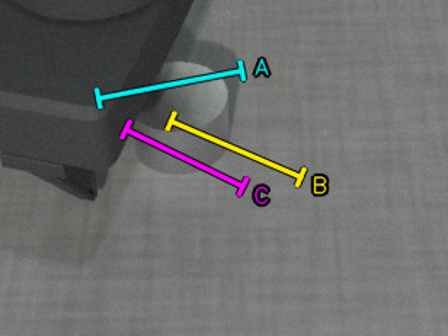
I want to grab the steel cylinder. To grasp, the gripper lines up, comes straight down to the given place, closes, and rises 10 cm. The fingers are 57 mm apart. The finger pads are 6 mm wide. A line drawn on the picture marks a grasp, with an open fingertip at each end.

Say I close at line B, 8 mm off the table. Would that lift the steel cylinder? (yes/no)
no
